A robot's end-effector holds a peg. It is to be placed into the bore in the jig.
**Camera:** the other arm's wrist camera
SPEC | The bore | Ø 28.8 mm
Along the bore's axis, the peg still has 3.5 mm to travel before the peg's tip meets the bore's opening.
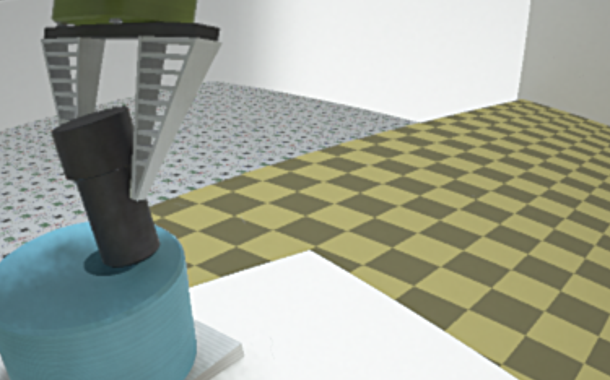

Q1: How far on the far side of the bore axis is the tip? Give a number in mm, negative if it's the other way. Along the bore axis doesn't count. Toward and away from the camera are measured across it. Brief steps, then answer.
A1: Tip at [132, 255], bore at [113, 259]
Gap along the axis ≈ 3.5 mm
Pushed straight in, it lands at [133, 262]
Its miss has a component of 6.9 px nearer to the camera
Scale that way ≈ 1.05 px/mm
Offset = 6.9 / 1.05 = 6.6 mm
Final answer: -6.6
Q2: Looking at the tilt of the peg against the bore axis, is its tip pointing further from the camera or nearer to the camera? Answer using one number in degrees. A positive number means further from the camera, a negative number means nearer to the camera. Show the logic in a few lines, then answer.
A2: Tip at [132, 255]
50 mm back along its center line: [100, 153]
If it were straight, that would be at [114, 154]
The difference has a component of 5.4 px further from the camera
At about 0.76 px/mm, that's 5.4 / 0.76 = 7.1 mm
Its back end leans asin(7.1 / 50) = 8° that way, so its tip points nearer to the camera
Final answer: -8
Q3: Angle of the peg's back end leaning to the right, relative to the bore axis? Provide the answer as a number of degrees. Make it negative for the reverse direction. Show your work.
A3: Tip at [132, 255]
50 mm back along its center line: [100, 153]
If it were straight, that would be at [114, 154]
The difference has a component of 13.6 px to the left
At about 2.38 px/mm, that's 13.6 / 2.38 = 5.7 mm
Its back end leans asin(5.7 / 50) = 7° that way, so its tip points to the right
Final answer: -7
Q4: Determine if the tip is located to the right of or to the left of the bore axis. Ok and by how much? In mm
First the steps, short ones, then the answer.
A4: Tip at [132, 255], bore at [113, 259]
Gap along the axis ≈ 3.5 mm
Pushed straight in, it lands at [133, 262]
Its miss has a component of 19.6 px to the right
Scale that way ≈ 2.15 px/mm
Offset = 19.6 / 2.15 = 9.1 mm
Final answer: 9.1 mm right
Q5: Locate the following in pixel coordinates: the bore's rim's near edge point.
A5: [115, 274]
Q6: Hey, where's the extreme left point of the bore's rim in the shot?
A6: [83, 266]
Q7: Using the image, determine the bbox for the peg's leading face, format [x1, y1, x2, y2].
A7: [107, 244, 157, 267]
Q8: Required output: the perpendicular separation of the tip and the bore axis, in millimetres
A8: 11.2
